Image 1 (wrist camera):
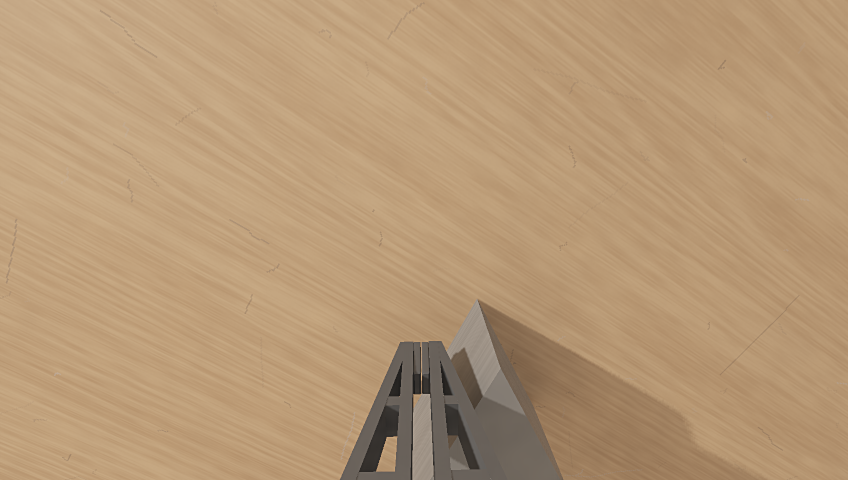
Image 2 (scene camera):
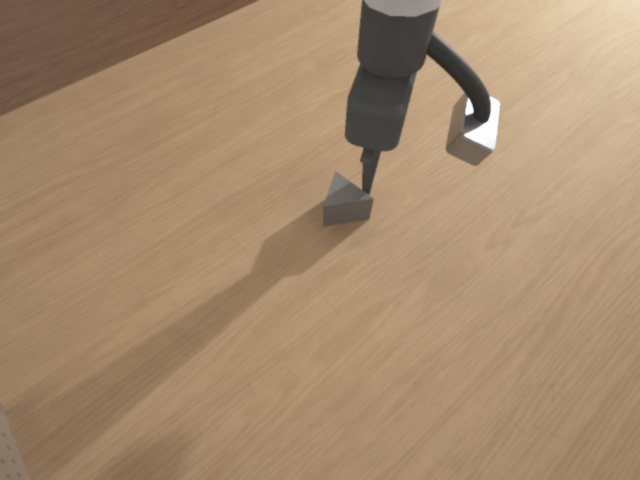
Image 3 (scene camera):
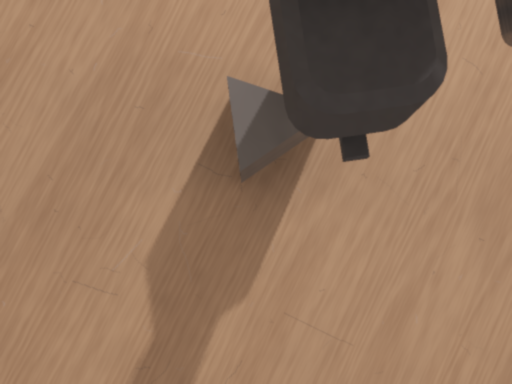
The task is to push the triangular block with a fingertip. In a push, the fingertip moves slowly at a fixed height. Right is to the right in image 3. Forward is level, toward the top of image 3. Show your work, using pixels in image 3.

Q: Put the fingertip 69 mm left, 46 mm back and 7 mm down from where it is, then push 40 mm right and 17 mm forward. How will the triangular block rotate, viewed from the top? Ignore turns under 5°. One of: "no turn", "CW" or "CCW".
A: Center of mass: (264, 128)
Path: (172, 171) to (245, 140)
The line of the push goes through the center of mass.
That leaves almost no lever to turn it.
Answer: no turn
